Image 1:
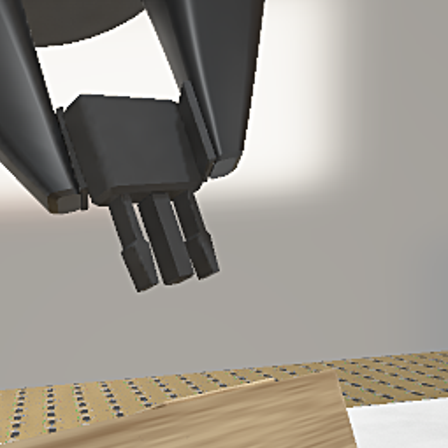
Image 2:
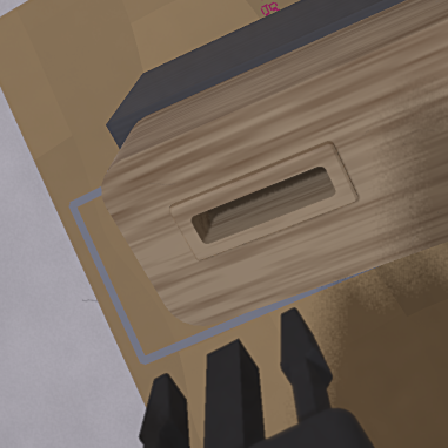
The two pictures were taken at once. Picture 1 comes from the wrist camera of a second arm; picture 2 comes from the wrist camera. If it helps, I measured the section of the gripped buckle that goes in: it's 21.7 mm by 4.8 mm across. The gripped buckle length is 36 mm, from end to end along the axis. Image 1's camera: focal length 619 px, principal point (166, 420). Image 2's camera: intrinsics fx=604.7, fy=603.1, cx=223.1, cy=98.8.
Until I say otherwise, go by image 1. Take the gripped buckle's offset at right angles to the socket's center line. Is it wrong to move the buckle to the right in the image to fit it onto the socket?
Yes
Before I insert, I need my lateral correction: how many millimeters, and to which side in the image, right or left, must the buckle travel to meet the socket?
1.0 mm, left
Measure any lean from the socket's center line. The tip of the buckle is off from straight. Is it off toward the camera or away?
away
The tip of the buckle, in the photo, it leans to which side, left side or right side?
right
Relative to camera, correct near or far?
Near
